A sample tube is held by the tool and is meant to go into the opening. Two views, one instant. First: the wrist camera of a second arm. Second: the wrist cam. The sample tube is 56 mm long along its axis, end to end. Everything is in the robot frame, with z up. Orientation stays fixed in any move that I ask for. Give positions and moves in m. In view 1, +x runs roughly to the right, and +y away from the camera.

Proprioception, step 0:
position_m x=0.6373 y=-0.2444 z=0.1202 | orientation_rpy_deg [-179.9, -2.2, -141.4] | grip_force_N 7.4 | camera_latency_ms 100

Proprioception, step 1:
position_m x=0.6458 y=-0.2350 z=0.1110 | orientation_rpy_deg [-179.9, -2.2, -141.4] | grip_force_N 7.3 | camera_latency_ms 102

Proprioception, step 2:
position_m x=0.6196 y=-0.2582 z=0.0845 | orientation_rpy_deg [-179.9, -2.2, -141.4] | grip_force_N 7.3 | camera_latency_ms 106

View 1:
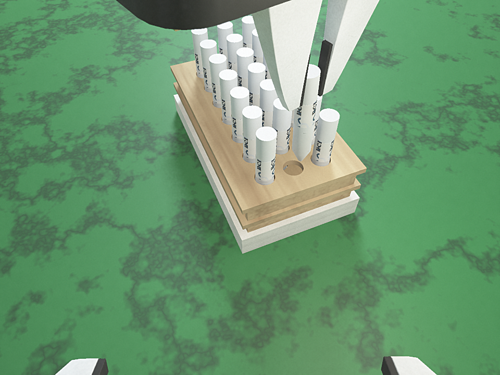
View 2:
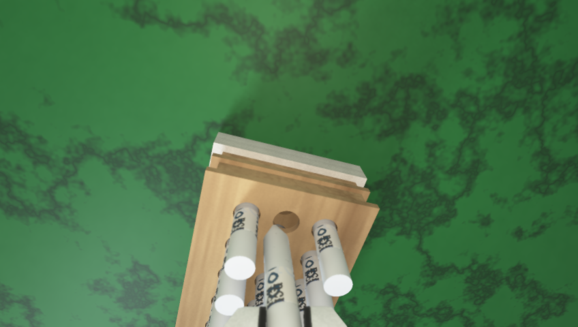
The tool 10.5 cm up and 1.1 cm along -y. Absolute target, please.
x=0.6196 y=-0.2692 z=0.1895
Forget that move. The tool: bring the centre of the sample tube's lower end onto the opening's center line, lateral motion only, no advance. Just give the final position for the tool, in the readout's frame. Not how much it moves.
x=0.6159 y=-0.2614 z=0.0845
